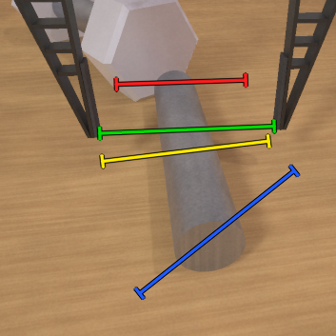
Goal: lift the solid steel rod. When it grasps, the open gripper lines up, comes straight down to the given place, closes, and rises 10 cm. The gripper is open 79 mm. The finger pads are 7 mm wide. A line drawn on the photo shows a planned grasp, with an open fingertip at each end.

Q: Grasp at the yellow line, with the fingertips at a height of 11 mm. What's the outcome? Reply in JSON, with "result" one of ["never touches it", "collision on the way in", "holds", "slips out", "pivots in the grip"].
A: {"result": "holds"}
